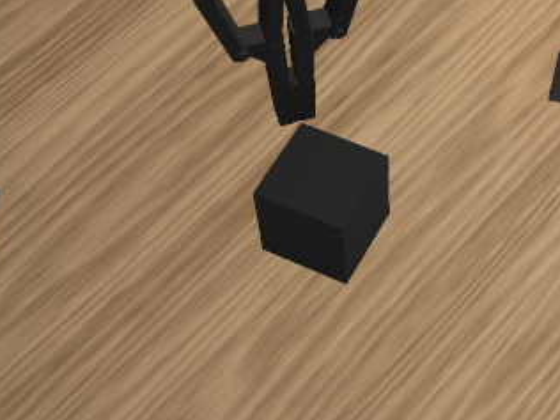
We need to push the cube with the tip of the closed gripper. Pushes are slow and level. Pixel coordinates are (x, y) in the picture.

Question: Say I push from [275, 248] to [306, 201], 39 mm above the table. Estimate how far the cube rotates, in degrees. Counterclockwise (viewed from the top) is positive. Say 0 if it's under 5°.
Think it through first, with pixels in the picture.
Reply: In the picture, it goes mostly up.
The center of mass is at [324, 203]. Projected to the push's height, it's at [322, 181].
The push's line passes through the center of mass.
Pushing up, through the center of mass, slides it with almost no turn.
Answer: 0
